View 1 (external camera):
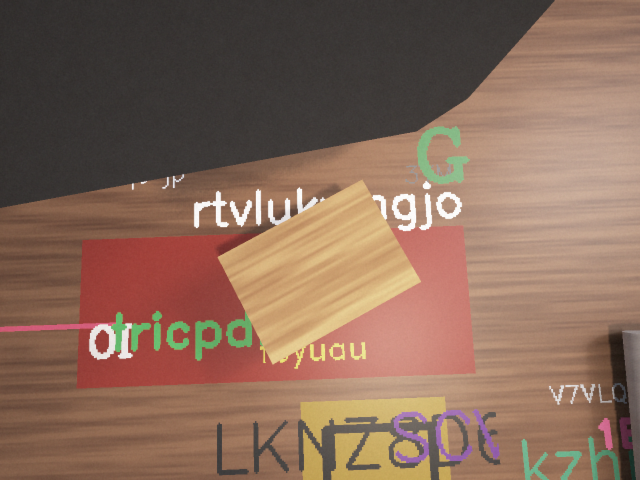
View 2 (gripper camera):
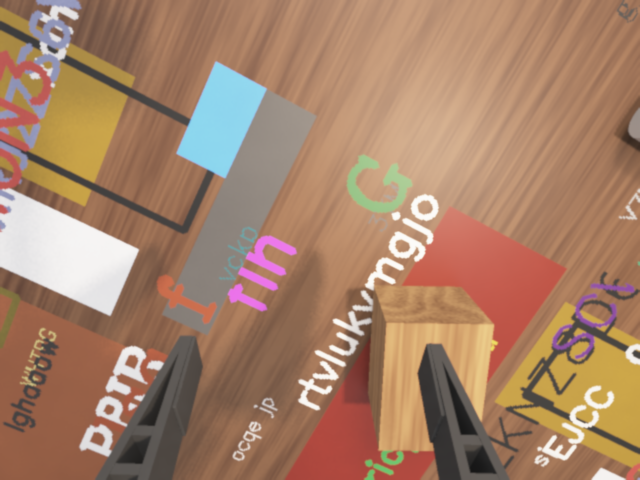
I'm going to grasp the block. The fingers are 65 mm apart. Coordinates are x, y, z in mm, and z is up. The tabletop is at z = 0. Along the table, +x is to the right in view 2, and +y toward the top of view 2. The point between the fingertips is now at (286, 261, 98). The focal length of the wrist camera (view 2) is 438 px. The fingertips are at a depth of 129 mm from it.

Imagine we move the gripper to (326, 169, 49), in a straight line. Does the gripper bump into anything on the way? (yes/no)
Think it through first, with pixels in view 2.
Path of the gripper's tip: (310, 355) to (401, 479)
Height above the table: 98 mm to 49 mm
Nothing is in the way.
Answer: no
